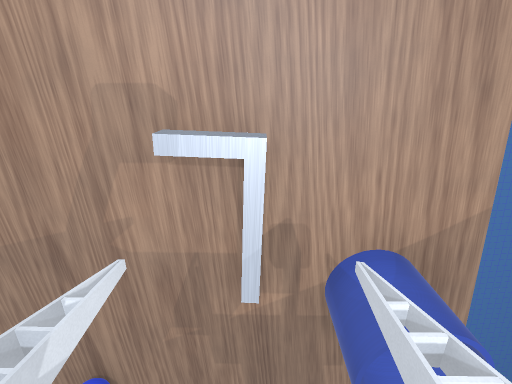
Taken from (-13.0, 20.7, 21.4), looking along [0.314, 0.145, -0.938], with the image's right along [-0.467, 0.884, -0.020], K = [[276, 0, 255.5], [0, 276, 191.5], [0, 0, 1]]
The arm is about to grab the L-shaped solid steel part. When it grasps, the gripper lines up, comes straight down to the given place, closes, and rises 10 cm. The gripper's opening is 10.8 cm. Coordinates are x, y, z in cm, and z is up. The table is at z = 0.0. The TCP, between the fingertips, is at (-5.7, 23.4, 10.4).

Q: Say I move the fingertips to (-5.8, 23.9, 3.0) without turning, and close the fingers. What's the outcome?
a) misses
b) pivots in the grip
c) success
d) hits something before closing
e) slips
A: a

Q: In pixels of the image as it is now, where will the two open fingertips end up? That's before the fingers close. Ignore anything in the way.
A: (178, 206) and (327, 206)

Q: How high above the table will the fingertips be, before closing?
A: 3.0 cm

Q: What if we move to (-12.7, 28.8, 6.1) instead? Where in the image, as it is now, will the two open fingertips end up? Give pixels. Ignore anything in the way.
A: (290, 167) and (483, 167)

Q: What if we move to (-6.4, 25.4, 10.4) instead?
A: (168, 270) and (397, 272)

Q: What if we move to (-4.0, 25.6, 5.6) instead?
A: (182, 253) and (344, 255)

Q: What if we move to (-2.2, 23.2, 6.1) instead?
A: (136, 263) and (300, 264)

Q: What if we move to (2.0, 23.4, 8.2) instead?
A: (103, 333) and (272, 336)

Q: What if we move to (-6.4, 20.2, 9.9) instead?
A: (70, 217) and (301, 219)

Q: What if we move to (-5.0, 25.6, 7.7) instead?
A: (178, 261) and (364, 263)

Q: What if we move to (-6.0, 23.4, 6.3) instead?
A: (158, 220) and (336, 222)
